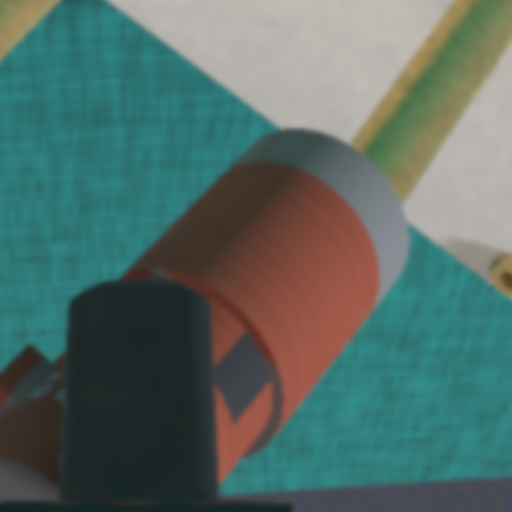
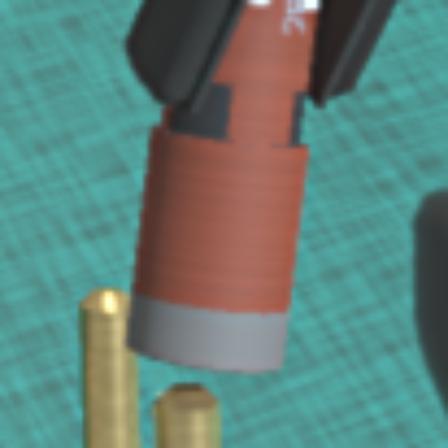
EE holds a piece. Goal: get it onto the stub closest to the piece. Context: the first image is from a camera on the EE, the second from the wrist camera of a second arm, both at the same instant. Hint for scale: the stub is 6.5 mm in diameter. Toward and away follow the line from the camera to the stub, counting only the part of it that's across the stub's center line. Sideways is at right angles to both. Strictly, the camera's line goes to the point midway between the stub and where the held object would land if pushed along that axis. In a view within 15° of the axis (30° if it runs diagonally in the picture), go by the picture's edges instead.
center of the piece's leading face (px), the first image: (321,213)
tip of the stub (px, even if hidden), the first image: (342,222)
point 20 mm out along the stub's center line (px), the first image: (221,396)
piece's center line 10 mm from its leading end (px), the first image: (262,279)
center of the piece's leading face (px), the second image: (203,356)
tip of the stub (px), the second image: (186,387)
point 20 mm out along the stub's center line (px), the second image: (180,182)
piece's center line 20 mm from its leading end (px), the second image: (227,151)
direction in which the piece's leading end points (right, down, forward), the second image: [-0.12, 0.99, 0.01]
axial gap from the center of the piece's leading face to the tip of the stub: 2.3 mm
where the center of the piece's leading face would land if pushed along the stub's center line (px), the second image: (203,380)
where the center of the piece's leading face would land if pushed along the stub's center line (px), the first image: (334,195)
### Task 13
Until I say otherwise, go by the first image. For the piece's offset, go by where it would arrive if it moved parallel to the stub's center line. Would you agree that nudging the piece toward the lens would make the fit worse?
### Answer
Yes
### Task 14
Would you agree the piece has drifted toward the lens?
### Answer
Yes
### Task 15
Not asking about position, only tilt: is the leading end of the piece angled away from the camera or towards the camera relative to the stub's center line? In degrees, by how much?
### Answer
9.5 degrees away
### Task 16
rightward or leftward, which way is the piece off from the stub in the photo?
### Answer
leftward
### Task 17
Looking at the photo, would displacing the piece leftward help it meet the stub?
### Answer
No
